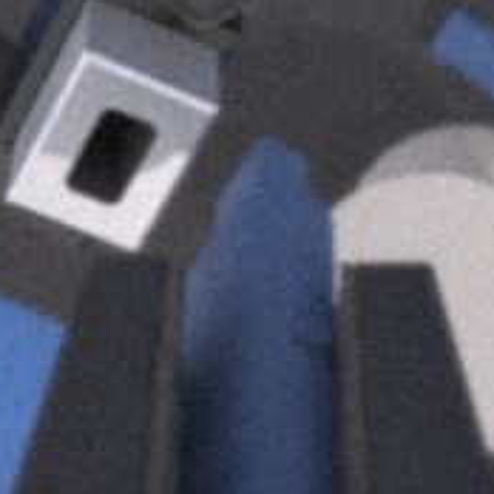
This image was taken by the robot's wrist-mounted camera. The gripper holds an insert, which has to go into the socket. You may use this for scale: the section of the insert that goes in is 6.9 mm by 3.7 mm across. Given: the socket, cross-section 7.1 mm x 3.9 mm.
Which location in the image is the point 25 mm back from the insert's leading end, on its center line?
(258, 446)

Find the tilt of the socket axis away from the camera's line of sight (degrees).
31°

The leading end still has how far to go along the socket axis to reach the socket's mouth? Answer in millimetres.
6 mm

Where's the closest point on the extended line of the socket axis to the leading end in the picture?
(107, 203)

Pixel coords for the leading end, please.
(261, 180)

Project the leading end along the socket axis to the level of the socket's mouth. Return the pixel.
(257, 135)

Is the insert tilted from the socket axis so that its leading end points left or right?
Right

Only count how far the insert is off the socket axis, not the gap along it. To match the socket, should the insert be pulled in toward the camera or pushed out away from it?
Pushed out

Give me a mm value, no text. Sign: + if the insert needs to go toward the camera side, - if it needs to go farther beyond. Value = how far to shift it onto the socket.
-2

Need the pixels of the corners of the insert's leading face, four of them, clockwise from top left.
(261, 134), (308, 155), (260, 224), (214, 204)

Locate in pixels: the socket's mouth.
(110, 157)

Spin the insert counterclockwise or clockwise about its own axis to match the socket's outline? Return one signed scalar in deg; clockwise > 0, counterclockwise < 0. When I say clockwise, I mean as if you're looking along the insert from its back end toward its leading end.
-1

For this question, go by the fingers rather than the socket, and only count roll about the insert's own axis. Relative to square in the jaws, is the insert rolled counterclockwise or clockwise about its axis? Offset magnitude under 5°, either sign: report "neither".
Clockwise

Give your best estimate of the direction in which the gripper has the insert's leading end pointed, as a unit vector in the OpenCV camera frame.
[-0.01, -0.56, 0.83]

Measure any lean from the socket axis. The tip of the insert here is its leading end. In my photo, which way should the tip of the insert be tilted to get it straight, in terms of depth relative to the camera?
Away from the camera

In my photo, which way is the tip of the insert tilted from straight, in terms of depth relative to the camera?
Toward the camera

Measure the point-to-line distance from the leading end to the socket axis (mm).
11 mm
